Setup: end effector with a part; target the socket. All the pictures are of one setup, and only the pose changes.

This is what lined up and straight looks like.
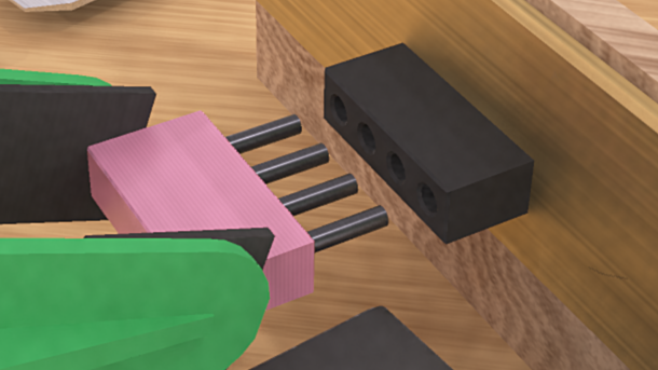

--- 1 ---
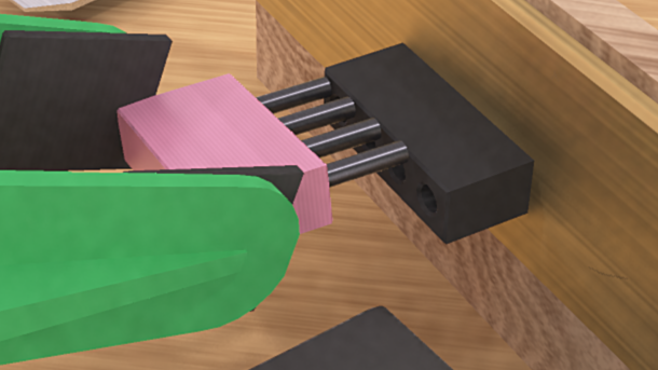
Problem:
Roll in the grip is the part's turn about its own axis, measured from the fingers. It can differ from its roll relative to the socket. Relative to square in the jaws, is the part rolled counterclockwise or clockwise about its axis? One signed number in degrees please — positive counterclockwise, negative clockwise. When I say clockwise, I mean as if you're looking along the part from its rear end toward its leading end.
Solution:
+11

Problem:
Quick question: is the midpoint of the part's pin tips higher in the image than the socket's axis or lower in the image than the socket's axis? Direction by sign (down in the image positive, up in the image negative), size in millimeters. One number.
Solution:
-5.7

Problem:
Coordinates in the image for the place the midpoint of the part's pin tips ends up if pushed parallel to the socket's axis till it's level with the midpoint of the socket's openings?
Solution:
(371, 114)

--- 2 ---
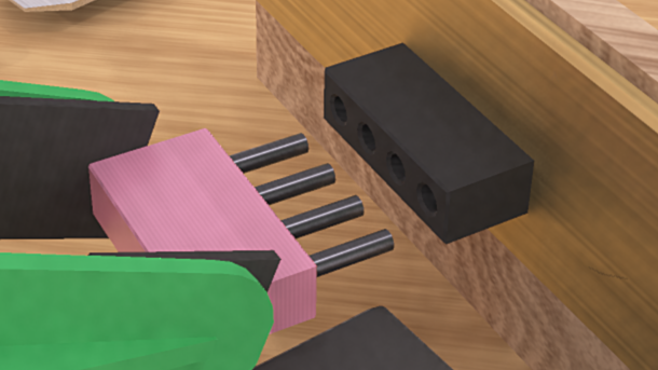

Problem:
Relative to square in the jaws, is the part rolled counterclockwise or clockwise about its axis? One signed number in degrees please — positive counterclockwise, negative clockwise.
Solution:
0

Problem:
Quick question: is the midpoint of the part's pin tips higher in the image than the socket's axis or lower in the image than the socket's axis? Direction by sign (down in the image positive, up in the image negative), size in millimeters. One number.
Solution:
+3.1

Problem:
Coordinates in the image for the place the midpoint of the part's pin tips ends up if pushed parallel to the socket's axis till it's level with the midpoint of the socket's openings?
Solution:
(399, 169)

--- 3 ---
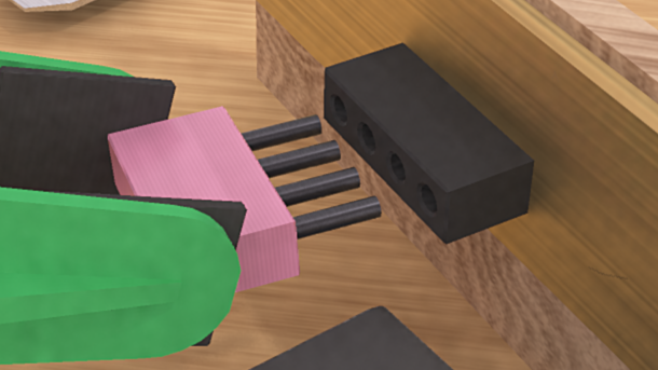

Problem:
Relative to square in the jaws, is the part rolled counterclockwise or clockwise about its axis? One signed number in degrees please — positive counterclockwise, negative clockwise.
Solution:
0

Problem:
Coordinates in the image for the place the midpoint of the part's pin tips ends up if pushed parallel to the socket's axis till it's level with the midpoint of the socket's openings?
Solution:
(369, 155)

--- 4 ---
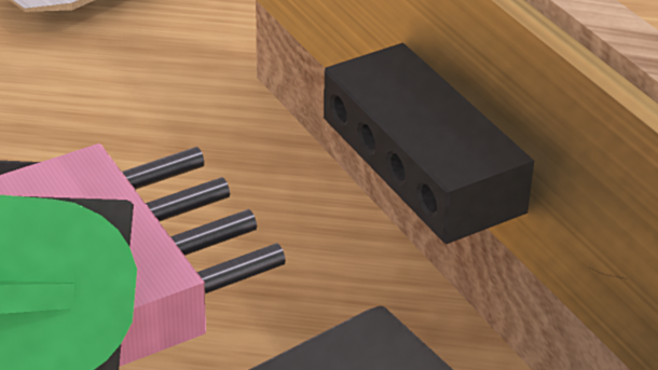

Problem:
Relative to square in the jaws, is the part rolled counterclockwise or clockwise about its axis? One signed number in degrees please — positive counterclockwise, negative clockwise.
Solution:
-27

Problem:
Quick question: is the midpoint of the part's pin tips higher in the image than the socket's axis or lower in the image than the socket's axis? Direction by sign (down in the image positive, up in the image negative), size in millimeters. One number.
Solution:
0.0

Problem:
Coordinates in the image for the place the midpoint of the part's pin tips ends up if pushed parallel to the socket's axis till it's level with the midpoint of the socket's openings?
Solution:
(380, 153)

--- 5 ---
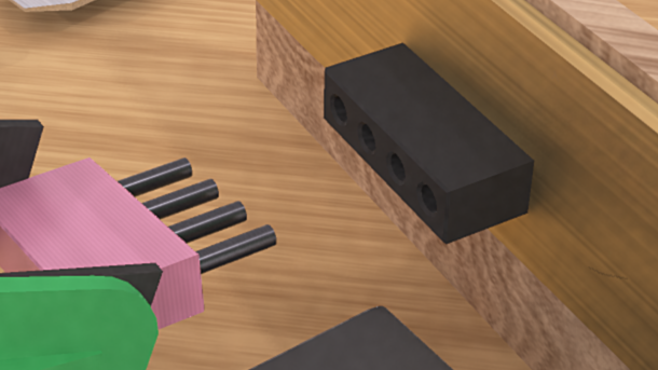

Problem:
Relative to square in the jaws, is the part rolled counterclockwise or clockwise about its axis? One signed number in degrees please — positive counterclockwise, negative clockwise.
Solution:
+10

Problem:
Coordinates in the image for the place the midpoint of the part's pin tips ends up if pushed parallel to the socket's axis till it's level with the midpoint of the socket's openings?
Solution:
(360, 153)

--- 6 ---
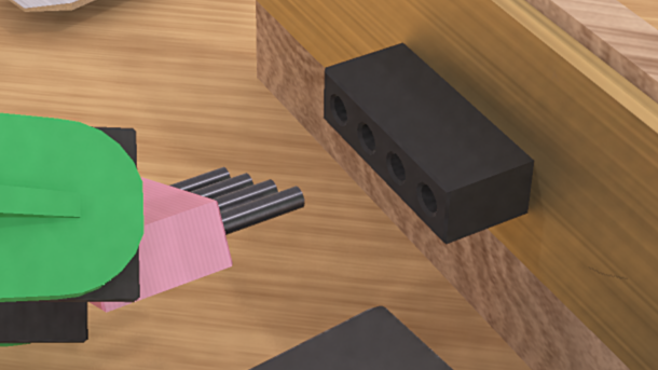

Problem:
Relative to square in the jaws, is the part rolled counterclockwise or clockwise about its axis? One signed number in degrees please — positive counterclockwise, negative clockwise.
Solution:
-22

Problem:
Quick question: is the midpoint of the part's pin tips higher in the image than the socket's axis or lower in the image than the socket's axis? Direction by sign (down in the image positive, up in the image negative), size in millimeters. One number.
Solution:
-1.2

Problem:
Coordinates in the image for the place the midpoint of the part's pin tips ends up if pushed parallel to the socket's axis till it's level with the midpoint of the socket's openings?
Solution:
(369, 148)

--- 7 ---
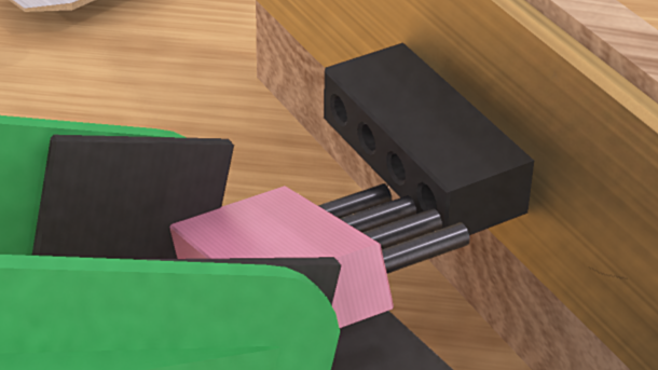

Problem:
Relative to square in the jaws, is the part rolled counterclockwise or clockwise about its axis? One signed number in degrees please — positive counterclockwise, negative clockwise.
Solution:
+14

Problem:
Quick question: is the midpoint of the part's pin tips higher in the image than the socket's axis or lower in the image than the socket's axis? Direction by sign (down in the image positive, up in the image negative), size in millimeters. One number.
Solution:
+9.9

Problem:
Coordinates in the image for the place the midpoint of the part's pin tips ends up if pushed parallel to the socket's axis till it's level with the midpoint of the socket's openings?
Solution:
(432, 209)
